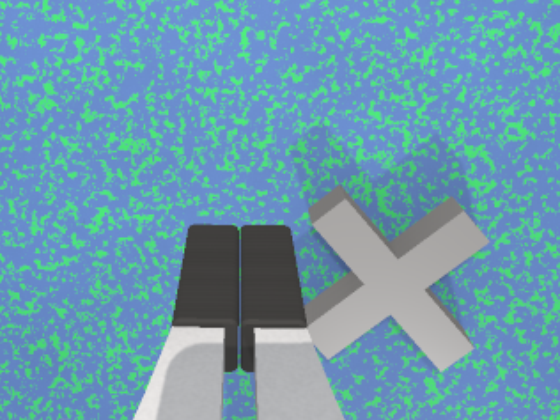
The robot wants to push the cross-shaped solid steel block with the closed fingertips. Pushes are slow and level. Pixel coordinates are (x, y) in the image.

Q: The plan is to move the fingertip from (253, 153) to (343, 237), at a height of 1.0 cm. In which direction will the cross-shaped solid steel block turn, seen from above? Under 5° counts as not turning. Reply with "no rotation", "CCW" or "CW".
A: no rotation
